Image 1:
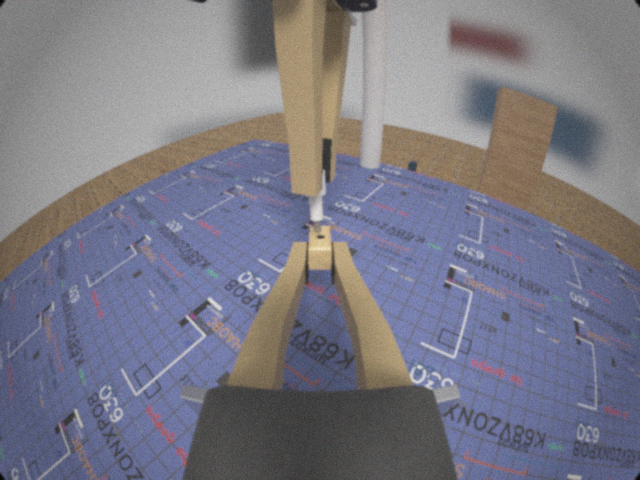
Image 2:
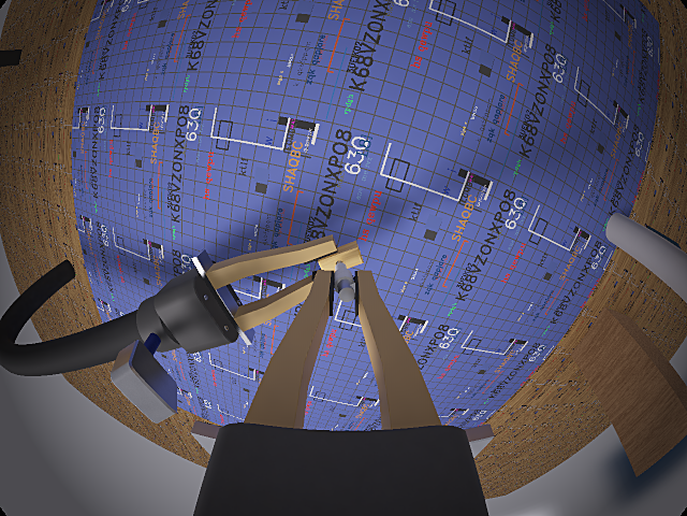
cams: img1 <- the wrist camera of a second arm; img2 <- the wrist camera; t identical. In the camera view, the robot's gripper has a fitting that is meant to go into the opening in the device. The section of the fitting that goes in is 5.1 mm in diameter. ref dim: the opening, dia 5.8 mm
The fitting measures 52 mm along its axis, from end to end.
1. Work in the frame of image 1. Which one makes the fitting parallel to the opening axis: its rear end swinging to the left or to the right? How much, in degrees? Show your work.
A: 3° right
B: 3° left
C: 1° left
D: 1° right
Tip at x=317, y=231
20 mm back along its center line: x=315, y=202
If it were straight, that would be at x=317, y=203
The difference has a component of 1.8 px to the left
At about 1.58 px/mm, that's 1.8 / 1.58 = 1.1 mm
Its rear end leans asin(1.1 / 20) = 3° that way, so its tip points to the right
=> A
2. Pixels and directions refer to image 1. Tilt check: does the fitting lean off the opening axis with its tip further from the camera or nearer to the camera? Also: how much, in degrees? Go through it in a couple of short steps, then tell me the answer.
Tip at x=317, y=231
20 mm back along its center line: x=315, y=202
If it were straight, that would be at x=317, y=203
The difference has a component of 0.6 px further from the camera
At about 0.54 px/mm, that's 0.6 / 0.54 = 1.1 mm
Its rear end leans asin(1.1 / 20) = 3° that way, so its tip points nearer to the camera
=> 3° nearer
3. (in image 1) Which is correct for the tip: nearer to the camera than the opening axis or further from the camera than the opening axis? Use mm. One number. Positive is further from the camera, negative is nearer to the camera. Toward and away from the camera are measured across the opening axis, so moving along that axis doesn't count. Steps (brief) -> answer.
Image 1: tip at x=317, y=231, opening at x=320, y=236
Image 2: tip at x=339, y=263, opening at x=339, y=264
Let g be the gap along the axis, d the offset away from image 1's camera, and s the offset to the right in image 1
s ≈ -2.0 mm
In image 1 it looks 3.8 mm out along the axis: 0.88 g + 0.47 d = 3.8
In image 2 it looks 0.2 mm across the axis (right is positive): 0.96 d + 0.26 s = 0.2
Solving: g = 3.9 mm, d = 0.8 mm
=> 0.8
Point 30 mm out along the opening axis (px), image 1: x=320, y=194
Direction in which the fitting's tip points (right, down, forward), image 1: [0.06, 0.90, 0.43]
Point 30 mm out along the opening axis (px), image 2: x=341, y=282
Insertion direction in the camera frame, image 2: [-0.06, -0.40, 0.92]
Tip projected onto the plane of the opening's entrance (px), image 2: x=339, y=261
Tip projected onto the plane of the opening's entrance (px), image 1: x=317, y=236
